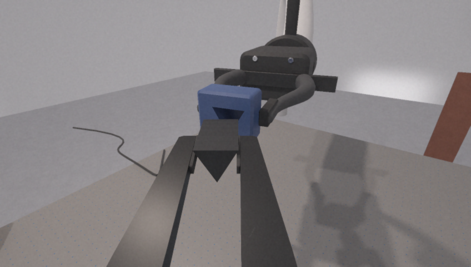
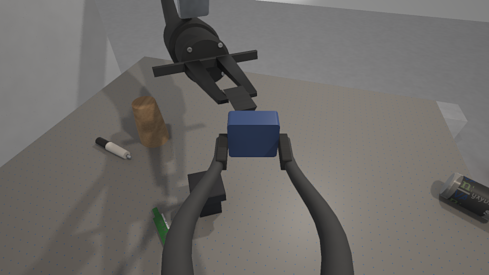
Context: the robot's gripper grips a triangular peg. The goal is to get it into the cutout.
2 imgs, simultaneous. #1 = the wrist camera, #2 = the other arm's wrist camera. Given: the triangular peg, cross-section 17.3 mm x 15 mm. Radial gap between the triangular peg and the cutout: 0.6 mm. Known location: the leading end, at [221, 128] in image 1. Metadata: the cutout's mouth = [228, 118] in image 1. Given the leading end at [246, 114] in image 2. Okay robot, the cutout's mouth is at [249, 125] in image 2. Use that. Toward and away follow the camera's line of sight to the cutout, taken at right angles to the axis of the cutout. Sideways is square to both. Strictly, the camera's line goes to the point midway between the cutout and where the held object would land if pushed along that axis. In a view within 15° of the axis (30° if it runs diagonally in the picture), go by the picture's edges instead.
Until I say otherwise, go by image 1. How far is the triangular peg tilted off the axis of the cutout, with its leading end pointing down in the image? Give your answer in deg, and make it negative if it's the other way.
-15
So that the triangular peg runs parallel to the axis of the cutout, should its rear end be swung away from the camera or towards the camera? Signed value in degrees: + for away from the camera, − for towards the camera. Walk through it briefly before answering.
Leading end at [221, 128]
30 mm back along its center line: [216, 159]
If it were straight, that would be at [189, 158]
The difference has a component of 14.3 px towards the camera
At about 1.86 px/mm, that's 14.3 / 1.86 = 7.7 mm
Its rear end leans asin(7.7 / 30) = 15° that way, so its leading end points away from the camera
So: +15
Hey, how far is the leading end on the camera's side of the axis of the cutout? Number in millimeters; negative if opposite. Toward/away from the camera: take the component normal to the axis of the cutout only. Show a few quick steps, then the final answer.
Image 1: leading end at [221, 128], cutout at [228, 118]
Image 2: leading end at [246, 114], cutout at [249, 125]
Let g be the gap along the axis, d the offset away from image 1's camera, and s the offset downward in image 1
s ≈ 1.5 mm
In image 1 it looks 6.0 mm out along the axis: 0.53 g + 0.85 d - 0.01 s = 6.0
In image 2 it looks 8.4 mm out along the axis: 0.64 g - 0.56 d - 0.52 s = 8.4
Solving: g = 13.3 mm, d = -1.2 mm
So: +1.2
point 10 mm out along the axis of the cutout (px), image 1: [220, 125]
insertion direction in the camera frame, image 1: [0.36, -0.43, 0.83]
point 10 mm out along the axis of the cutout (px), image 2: [249, 116]
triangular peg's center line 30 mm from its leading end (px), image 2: [233, 93]
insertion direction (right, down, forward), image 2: [0.00, 0.68, -0.73]
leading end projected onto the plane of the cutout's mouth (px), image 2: [246, 125]
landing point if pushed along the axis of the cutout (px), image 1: [231, 119]
